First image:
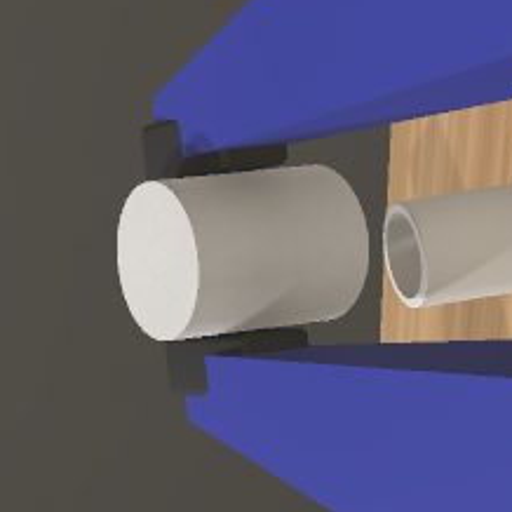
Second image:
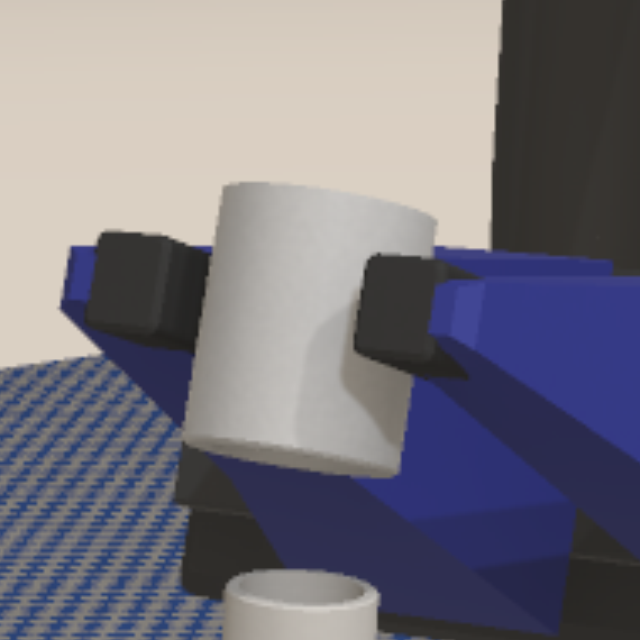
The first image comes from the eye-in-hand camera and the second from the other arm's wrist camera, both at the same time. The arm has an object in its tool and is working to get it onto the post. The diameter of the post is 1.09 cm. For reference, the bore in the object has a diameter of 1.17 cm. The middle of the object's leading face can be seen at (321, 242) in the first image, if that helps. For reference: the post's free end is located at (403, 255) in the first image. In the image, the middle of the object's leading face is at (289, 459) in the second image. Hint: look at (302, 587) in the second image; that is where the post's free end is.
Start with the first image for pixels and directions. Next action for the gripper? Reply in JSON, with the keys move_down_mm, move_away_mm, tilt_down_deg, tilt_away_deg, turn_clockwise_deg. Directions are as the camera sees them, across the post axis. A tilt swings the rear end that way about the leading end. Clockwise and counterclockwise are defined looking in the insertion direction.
{"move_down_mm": 2.7, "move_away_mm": 2.1, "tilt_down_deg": 2, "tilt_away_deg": 18, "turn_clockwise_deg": 0}
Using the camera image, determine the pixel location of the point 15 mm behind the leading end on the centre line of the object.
(187, 257)
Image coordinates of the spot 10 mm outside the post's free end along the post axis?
(304, 271)
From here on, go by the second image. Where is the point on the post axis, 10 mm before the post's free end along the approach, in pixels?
(309, 449)
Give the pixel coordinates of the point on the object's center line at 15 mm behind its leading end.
(322, 253)
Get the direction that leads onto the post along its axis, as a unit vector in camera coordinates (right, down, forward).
[-0.05, 0.99, 0.16]
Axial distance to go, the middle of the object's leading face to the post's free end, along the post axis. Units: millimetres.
8.5 mm
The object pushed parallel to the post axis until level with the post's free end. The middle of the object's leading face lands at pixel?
(283, 575)
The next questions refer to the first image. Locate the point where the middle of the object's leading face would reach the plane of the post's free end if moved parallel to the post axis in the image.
(406, 228)
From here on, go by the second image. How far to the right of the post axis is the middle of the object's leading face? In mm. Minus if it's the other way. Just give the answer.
-1.4
